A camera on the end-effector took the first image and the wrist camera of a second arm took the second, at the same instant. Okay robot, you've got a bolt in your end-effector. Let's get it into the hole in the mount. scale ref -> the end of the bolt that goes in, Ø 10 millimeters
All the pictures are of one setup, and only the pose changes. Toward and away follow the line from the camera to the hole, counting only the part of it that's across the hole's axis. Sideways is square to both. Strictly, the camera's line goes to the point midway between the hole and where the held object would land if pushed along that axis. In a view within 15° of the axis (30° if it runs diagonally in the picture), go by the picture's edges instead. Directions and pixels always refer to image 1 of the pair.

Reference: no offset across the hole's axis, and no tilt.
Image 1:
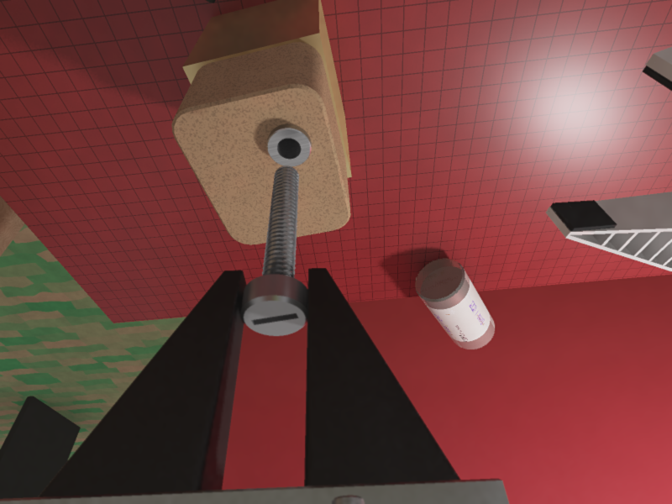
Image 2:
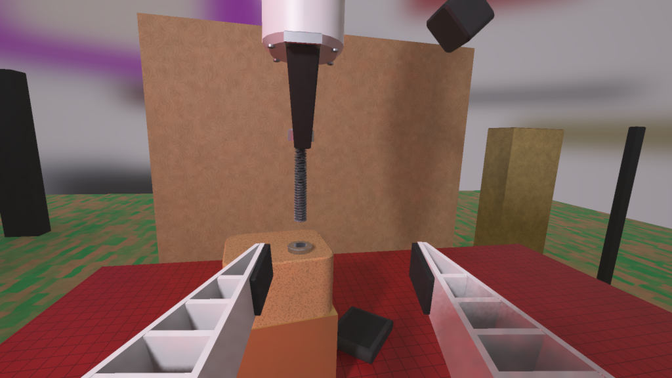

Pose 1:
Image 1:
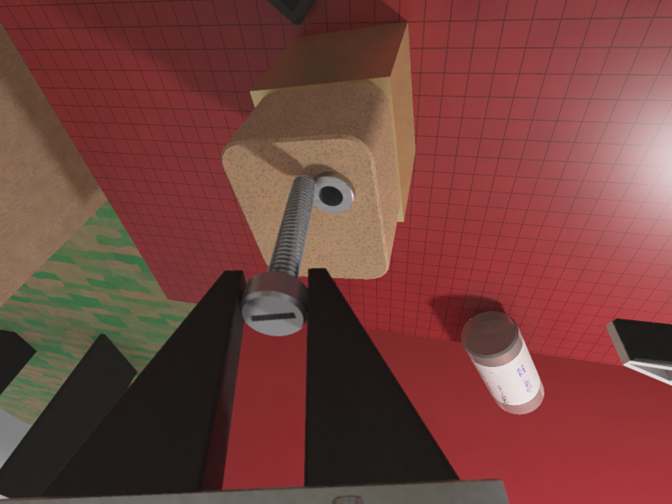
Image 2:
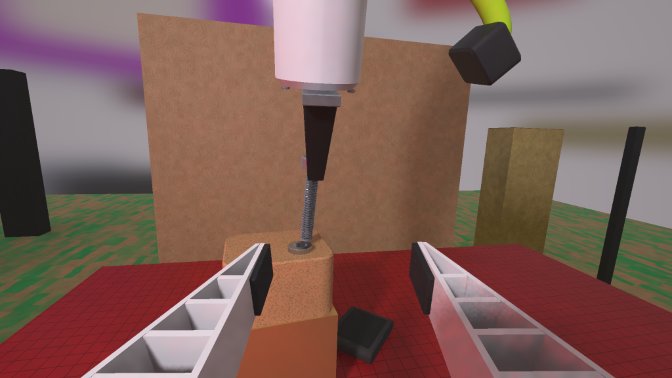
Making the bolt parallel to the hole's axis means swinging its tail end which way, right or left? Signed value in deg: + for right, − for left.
-6.6
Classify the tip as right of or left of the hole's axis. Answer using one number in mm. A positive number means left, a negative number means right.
+11.5
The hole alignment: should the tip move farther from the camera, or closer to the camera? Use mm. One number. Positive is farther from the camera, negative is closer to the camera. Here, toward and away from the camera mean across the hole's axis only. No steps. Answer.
+0.9
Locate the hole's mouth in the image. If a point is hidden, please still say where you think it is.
(330, 196)
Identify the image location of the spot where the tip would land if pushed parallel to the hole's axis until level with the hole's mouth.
(305, 183)
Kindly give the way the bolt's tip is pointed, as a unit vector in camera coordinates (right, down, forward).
[0.07, -0.66, 0.75]
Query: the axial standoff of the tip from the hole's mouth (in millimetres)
1.1 mm

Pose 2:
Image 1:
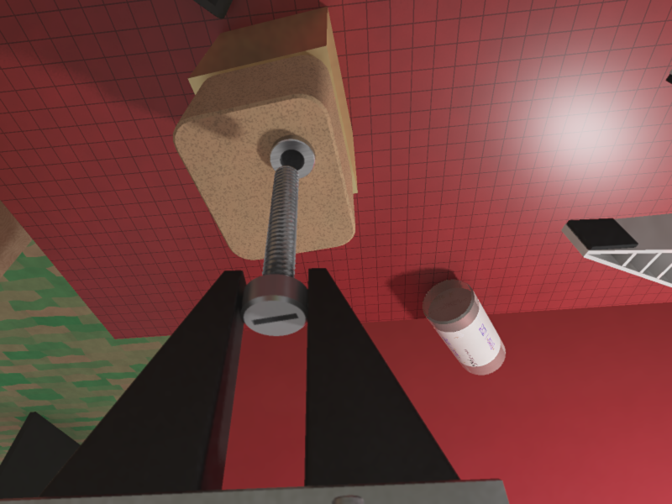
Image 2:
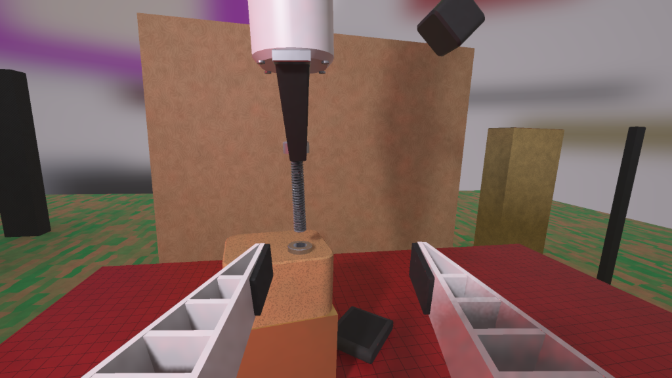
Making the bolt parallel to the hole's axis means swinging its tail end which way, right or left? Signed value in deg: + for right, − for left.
-2.1
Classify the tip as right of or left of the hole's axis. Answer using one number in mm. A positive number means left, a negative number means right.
+1.3
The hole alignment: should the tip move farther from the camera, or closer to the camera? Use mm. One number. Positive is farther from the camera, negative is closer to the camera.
-0.4
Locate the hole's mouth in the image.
(292, 160)
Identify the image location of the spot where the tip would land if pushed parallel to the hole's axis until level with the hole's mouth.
(289, 160)
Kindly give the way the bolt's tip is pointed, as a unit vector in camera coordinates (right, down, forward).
[-0.04, -0.72, 0.69]
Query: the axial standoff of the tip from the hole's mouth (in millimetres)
11.4 mm
